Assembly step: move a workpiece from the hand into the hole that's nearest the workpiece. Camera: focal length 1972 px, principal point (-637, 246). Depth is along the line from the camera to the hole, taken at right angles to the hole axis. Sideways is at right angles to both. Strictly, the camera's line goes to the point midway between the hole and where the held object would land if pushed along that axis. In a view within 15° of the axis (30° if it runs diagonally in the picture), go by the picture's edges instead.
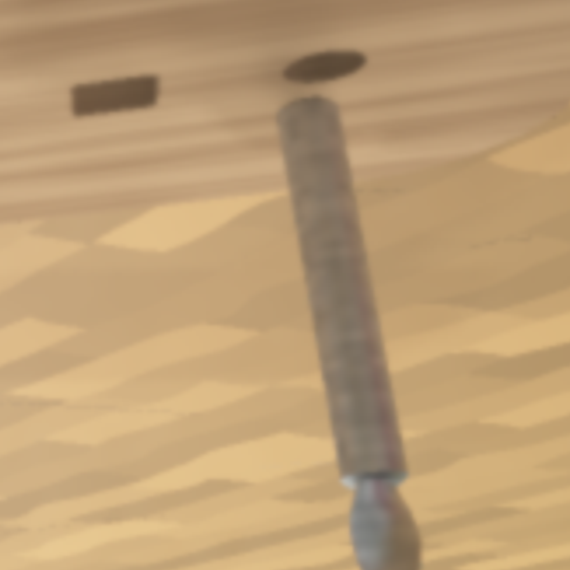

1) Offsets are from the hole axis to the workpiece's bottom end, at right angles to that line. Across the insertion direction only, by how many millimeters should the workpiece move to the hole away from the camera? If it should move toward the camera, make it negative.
-2.5 mm
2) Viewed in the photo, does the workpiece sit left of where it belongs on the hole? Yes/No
Yes
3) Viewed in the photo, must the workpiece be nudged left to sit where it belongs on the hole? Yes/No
No
